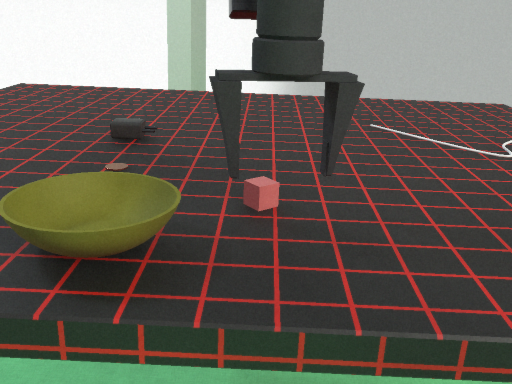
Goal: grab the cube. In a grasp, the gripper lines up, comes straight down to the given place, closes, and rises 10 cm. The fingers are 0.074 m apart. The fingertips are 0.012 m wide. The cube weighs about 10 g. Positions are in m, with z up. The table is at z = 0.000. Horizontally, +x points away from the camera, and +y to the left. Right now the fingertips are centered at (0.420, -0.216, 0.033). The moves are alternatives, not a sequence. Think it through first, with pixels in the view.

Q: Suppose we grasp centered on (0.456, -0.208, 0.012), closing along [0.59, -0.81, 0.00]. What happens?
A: Open fingertips: (236, 192) and (299, 179)
Their height above the table: 0.012 m
Way in: clear.
The fingers overlap it by 0.011 m from their tips.
They meet a corner or a slope.
That's too steep for friction to hold.
Answer: It slips out as the fingers close.

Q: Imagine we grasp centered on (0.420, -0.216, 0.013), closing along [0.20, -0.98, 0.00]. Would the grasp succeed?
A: Open fingertips: (237, 198) and (320, 196)
Their height above the table: 0.013 m
Way in: clear.
The fingers overlap it by 0.009 m from their tips.
They meet a corner or a slope.
That's too steep for friction to hold.
Answer: No
